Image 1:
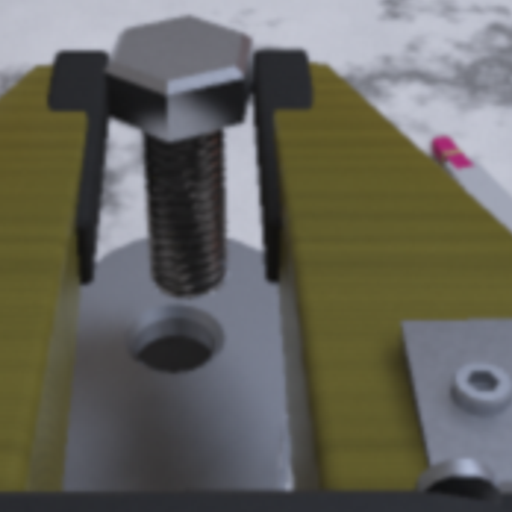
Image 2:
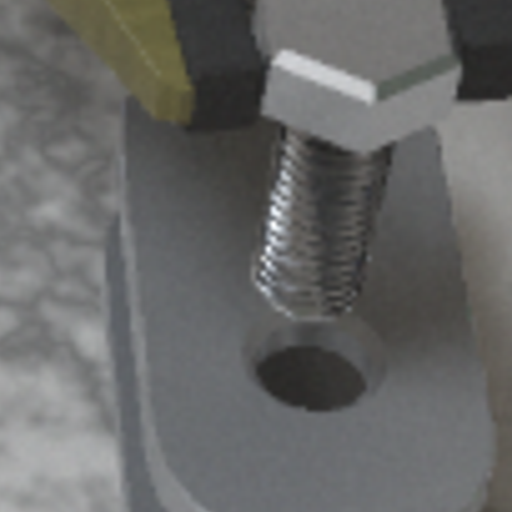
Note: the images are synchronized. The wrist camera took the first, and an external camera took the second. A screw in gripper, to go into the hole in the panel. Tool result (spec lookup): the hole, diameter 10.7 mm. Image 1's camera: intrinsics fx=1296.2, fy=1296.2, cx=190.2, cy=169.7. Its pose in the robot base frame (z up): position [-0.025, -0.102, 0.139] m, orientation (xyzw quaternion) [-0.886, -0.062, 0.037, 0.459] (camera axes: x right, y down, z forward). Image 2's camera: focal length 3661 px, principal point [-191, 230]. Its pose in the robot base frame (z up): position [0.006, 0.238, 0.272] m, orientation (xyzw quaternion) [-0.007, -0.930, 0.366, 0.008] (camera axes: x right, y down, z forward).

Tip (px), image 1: [189, 276]
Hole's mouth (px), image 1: [174, 337]
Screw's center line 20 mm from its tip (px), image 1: [183, 143]
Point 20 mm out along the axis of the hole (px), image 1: [172, 216]
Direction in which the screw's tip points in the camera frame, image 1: [0.03, 0.83, 0.56]
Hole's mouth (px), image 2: [314, 357]
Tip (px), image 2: [305, 281]
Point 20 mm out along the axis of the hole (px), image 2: [340, 205]
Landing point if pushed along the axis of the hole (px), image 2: [293, 359]
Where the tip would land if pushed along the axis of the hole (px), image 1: [190, 338]
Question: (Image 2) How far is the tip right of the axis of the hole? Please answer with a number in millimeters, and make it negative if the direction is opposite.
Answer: -1.9
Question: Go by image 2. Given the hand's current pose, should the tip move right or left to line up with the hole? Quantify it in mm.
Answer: 1.9 mm right
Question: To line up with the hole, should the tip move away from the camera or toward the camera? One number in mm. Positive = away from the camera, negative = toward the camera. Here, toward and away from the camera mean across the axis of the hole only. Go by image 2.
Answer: +0.7
